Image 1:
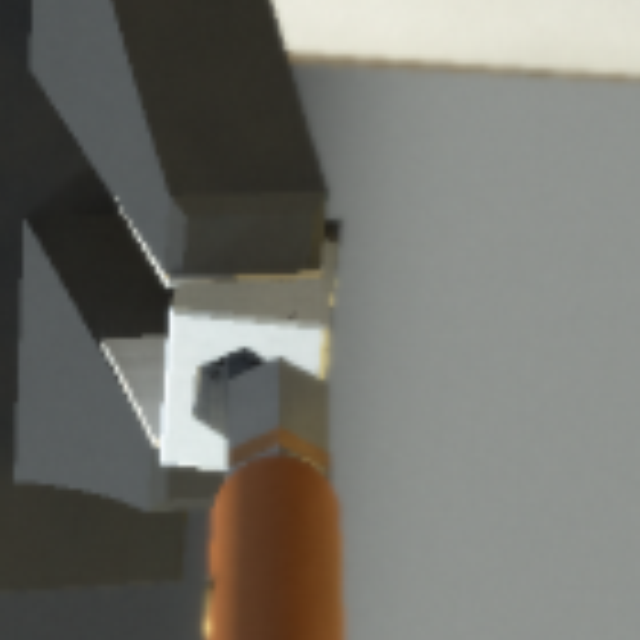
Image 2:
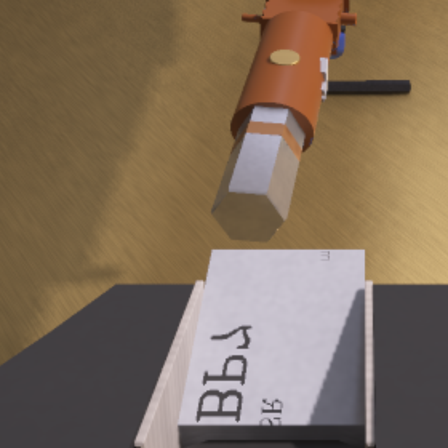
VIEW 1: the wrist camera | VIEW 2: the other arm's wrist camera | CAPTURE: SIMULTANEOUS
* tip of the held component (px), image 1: [277, 403]
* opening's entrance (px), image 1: [241, 397]
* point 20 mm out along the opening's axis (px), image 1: [219, 516]
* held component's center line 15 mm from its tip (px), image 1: [276, 513]
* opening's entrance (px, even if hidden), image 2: [292, 291]
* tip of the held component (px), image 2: [248, 217]
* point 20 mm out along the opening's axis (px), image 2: [304, 150]
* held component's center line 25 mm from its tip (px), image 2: [282, 92]
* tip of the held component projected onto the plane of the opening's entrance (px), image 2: [233, 313]
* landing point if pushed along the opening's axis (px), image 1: [289, 333]

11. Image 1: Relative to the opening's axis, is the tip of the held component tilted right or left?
left

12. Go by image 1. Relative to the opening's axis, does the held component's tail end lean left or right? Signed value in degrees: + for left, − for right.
-4

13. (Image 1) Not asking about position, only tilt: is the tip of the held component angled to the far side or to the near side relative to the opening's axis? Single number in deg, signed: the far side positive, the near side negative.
-4

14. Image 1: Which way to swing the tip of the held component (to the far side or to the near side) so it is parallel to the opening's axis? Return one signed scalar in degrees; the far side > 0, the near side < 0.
4

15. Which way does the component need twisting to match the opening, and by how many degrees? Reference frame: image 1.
Clockwise, 3°

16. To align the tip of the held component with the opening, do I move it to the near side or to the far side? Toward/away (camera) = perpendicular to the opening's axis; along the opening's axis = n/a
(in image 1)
far side

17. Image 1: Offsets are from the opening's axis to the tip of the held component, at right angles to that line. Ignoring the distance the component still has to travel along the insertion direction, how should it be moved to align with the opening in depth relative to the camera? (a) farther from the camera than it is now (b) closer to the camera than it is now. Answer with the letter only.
a

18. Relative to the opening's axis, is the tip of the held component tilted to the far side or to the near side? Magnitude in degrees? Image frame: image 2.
4° to the near side

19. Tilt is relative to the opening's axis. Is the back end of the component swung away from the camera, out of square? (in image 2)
Yes
